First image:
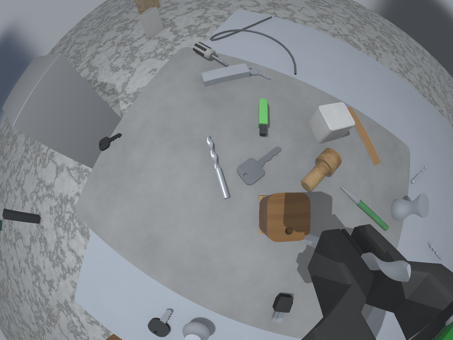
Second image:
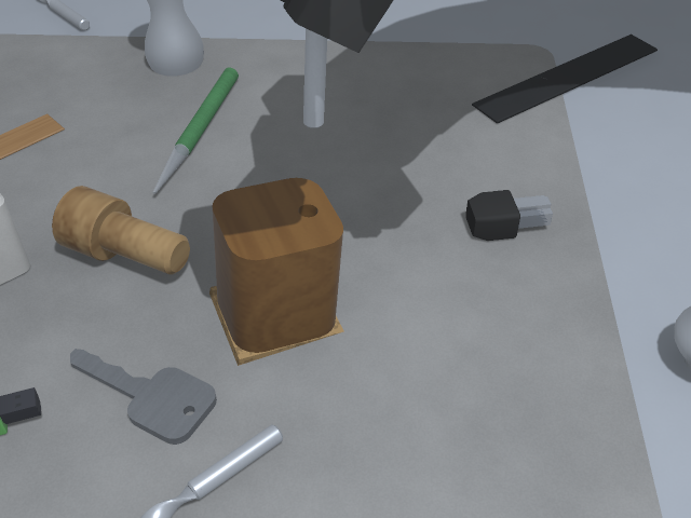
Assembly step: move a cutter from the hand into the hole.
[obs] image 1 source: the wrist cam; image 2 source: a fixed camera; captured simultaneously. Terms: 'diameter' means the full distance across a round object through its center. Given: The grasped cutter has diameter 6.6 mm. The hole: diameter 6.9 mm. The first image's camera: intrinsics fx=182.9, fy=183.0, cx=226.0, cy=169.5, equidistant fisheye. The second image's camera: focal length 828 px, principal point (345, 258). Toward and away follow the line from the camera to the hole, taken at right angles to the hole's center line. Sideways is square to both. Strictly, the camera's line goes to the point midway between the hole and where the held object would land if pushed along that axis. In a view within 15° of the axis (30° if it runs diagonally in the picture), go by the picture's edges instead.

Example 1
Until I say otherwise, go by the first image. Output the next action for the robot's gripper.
Swing the cutter's rear end 3 degrees closer to the camera, pivoting on its leading end. Shift the cutter 0.3 cm closer to the camera. Then push it straight in.
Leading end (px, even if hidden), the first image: (308, 239)
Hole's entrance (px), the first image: (289, 230)
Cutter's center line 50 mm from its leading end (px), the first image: (358, 257)
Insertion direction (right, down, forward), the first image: [0.04, 0.20, 0.98]
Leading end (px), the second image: (313, 123)
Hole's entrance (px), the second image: (308, 210)
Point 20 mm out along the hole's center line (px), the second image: (310, 165)
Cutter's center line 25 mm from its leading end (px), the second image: (315, 52)
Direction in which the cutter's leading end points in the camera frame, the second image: [-0.06, 0.76, 0.65]
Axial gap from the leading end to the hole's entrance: 3.5 cm
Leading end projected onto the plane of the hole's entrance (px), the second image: (309, 205)
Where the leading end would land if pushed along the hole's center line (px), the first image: (292, 232)

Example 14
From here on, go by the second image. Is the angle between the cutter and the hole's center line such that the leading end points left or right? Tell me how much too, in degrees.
Right, 1 degree
